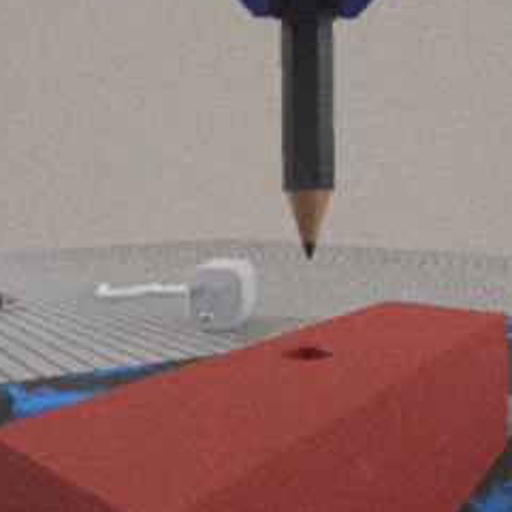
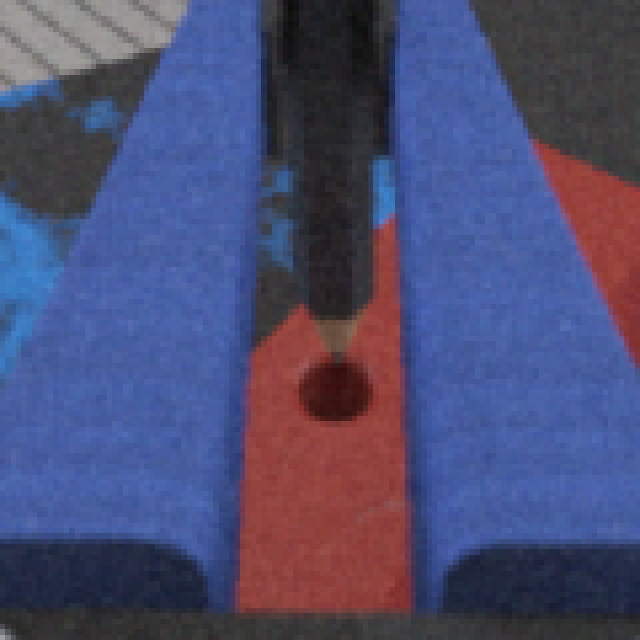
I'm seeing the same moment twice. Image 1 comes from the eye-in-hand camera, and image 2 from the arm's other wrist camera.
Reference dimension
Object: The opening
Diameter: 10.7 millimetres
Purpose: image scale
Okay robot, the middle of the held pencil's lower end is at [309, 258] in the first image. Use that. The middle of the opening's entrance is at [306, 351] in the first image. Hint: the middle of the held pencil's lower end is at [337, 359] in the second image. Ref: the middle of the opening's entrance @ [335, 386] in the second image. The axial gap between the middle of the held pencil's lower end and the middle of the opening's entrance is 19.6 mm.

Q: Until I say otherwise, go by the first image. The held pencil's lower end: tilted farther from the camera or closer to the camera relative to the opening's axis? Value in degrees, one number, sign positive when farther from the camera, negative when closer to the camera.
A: 0

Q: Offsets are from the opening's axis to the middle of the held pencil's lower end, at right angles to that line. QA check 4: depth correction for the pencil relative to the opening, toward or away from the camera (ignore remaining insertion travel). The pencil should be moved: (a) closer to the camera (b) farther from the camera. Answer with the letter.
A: b
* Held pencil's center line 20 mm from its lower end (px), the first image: [308, 146]
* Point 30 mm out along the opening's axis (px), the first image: [304, 201]
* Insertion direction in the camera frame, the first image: [0.01, 1.00, 0.01]
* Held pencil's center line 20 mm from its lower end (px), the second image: [334, 245]
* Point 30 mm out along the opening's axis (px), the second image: [331, 233]
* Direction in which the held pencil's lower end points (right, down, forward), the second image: [0.02, 0.81, 0.59]
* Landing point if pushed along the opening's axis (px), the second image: [339, 456]
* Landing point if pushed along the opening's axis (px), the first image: [310, 368]
